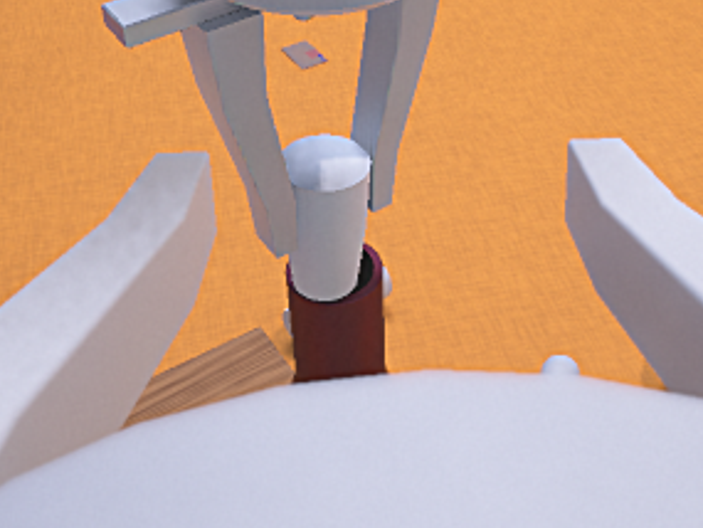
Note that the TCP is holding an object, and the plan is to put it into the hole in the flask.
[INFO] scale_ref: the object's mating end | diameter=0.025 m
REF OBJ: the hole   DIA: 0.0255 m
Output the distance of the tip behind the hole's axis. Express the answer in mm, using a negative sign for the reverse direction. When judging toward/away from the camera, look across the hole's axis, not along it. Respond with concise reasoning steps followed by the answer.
Tip at x=325, y=277, hole at x=334, y=268
Gap along the axis ≈ 1.8 mm
Pushed straight in, it lands at x=325, y=281
Its miss has a component of 12.7 px toward the viewer
Scale that way ≈ 2.26 px/mm
Offset = 12.7 / 2.26 = 5.6 mm
So: -5.6
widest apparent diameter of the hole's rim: 80 px
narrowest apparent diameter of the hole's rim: 56 px
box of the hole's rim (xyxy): [294, 240, 374, 297]
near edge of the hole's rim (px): x=336, y=297
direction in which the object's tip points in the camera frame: [-0.03, 0.79, 0.61]
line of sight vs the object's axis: 46 deg
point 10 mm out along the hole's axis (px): x=333, y=245
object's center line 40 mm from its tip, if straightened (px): x=318, y=179
